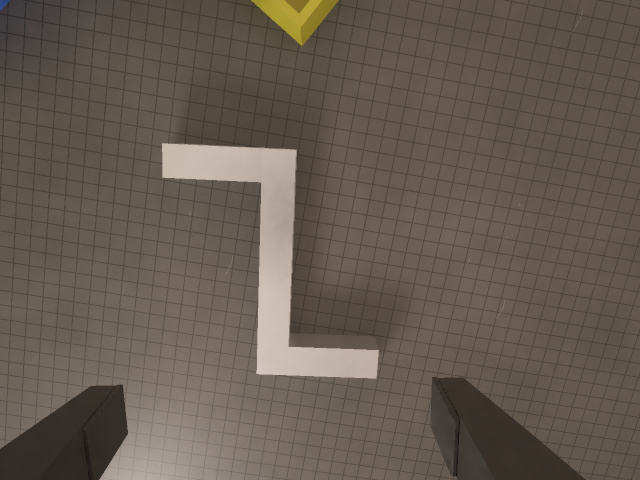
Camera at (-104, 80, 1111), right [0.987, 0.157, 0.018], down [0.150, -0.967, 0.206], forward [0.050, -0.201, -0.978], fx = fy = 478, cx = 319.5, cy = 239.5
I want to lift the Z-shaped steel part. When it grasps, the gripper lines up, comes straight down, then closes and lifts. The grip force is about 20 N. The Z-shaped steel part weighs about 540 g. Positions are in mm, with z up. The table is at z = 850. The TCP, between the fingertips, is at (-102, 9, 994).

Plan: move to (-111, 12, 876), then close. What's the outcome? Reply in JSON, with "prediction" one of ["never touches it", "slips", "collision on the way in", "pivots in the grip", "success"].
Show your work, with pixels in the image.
Open fingertips: (197, 272) and (358, 269)
Their height above the table: 26 mm
Way in: clear.
Between the pads: nothing. They close 7 mm short of it.
Answer: {"prediction": "never touches it"}
